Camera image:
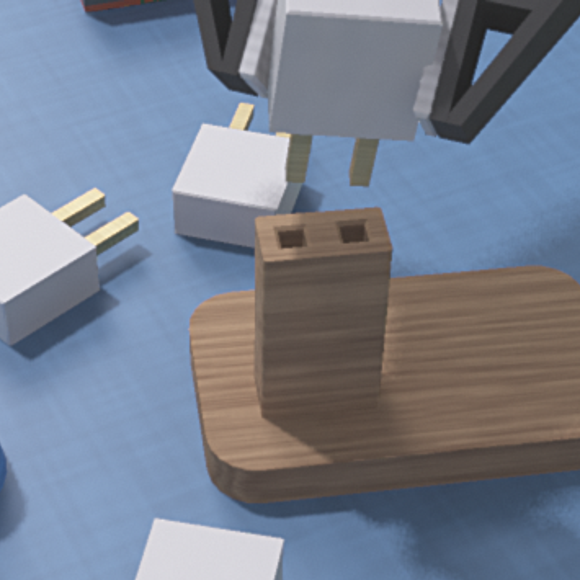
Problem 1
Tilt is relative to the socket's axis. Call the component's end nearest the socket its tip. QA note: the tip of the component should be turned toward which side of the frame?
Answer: Right

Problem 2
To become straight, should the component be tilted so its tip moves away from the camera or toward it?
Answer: It should be tilted so its tip moves toward the camera.

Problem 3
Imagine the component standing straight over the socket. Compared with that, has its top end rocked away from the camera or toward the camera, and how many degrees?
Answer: Toward the camera, 6 degrees.

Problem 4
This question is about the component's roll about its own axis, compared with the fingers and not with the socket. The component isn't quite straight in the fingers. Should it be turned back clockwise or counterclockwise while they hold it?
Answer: It should be turned back clockwise, 21 degrees.

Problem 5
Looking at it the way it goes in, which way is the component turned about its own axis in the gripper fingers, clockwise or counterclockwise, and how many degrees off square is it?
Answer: 21° counterclockwise

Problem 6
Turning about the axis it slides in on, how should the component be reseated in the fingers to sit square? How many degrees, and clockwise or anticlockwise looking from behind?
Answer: 21 degrees clockwise

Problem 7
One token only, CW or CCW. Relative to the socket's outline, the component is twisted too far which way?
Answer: CW
